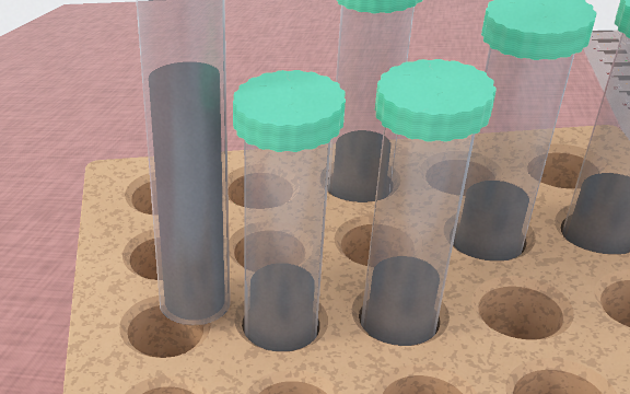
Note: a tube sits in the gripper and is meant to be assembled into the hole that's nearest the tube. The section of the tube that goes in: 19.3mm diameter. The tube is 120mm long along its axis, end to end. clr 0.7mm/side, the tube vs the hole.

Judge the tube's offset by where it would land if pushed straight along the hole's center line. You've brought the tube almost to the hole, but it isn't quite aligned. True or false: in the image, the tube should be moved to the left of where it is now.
True
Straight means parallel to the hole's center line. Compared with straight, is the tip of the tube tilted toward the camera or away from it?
The tip is tilted 6° toward the camera.
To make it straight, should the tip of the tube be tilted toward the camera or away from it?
The tip should be tilted 6° away from the camera.
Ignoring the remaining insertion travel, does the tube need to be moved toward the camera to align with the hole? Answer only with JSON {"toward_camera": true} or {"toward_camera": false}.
{"toward_camera": true}
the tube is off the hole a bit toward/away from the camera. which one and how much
away, 6 mm
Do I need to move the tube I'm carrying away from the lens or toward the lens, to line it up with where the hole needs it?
I need to move it toward the lens.
